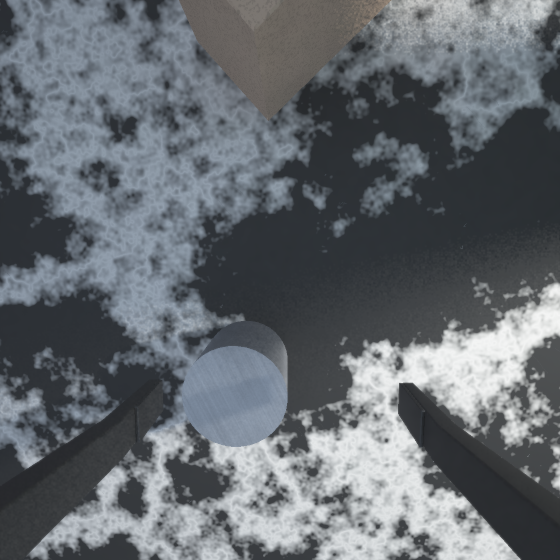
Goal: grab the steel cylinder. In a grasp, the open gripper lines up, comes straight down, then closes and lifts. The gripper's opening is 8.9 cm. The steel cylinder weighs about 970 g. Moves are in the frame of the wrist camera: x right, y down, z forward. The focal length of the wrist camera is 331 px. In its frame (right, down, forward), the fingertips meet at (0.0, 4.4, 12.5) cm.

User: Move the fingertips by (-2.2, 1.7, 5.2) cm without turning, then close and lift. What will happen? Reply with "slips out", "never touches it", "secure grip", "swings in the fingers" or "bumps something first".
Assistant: secure grip
